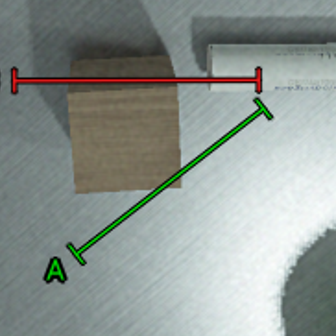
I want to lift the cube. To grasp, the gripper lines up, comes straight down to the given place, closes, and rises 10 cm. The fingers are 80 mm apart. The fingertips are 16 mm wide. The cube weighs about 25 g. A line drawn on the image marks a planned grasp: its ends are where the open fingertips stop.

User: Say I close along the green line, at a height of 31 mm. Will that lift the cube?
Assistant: No
